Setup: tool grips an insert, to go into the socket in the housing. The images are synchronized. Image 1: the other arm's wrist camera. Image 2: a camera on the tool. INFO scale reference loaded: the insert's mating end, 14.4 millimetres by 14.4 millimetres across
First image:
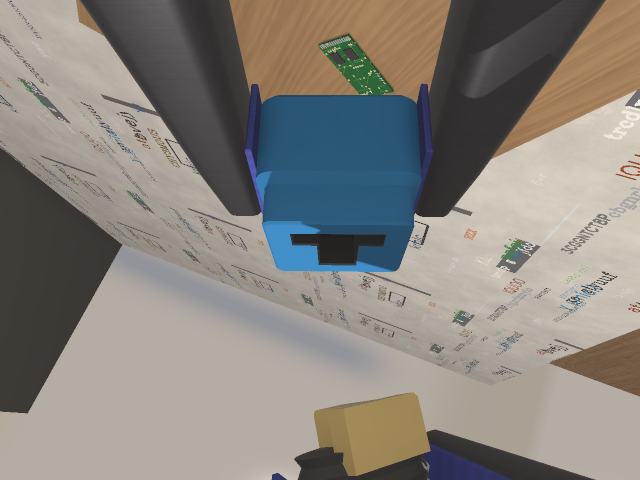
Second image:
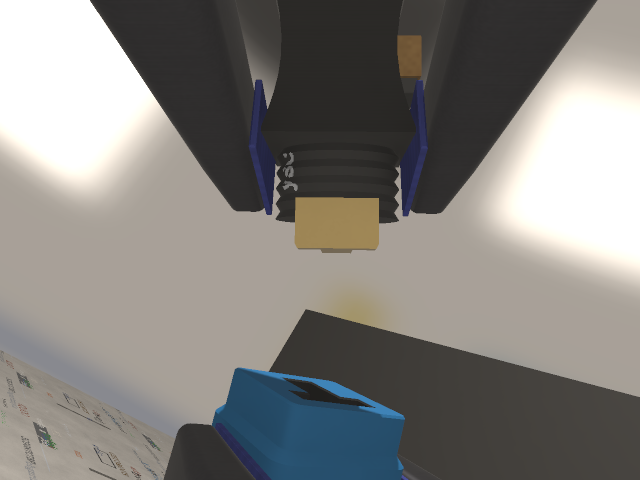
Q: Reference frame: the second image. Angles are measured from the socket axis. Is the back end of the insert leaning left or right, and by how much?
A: Left, 13°
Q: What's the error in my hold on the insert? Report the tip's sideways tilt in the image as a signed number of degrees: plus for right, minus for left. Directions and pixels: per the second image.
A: 13°
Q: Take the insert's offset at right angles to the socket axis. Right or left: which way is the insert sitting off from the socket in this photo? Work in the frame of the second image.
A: left
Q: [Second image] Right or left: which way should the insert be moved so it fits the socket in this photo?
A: right
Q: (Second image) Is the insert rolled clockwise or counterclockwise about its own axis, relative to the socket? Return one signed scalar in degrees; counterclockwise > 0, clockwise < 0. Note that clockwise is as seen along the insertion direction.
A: -35
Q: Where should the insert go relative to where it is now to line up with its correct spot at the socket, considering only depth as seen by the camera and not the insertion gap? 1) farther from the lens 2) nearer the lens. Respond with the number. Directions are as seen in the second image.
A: 1
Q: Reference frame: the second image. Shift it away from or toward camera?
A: Away
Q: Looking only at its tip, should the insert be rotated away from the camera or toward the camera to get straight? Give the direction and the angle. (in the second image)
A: Toward the camera, 2°
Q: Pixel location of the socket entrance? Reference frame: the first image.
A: [337, 251]
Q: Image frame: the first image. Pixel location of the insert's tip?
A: [352, 403]
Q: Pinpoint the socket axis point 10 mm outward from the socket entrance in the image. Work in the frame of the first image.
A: [337, 307]
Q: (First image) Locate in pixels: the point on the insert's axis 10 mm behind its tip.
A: [366, 471]
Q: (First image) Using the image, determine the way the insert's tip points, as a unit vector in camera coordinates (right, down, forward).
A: [-0.19, -0.94, 0.28]
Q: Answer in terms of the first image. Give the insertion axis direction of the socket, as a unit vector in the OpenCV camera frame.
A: [0.02, -0.93, 0.37]
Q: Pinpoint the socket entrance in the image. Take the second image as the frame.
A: [317, 390]
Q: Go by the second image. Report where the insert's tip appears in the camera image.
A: [336, 250]
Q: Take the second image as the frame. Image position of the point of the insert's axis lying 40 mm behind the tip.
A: [339, 42]
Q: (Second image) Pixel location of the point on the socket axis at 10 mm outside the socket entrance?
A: [330, 336]
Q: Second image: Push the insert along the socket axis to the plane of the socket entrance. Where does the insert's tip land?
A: [302, 387]
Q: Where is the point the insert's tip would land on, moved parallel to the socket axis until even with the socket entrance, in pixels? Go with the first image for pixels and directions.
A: [352, 252]
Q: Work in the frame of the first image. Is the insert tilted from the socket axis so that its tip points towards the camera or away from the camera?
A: towards
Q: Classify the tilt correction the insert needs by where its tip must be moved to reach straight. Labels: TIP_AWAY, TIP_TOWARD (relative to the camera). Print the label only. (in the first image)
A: TIP_AWAY
